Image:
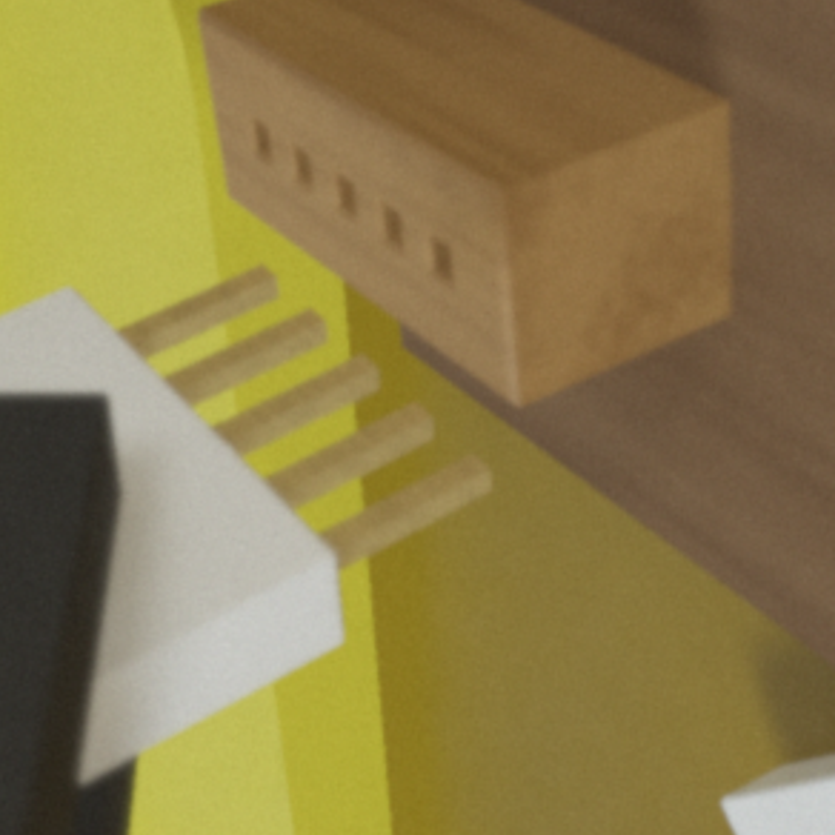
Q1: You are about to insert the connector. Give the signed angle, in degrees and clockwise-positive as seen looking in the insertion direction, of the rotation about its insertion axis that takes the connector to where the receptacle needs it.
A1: -9°
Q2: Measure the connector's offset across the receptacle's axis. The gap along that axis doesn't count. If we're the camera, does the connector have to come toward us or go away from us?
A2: away from us
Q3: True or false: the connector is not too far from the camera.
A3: True
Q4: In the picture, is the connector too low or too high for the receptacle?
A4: It's too low in the picture.
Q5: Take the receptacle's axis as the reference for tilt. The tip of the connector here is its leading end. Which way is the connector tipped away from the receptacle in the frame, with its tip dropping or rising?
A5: rising
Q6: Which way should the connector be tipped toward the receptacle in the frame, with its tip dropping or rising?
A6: dropping
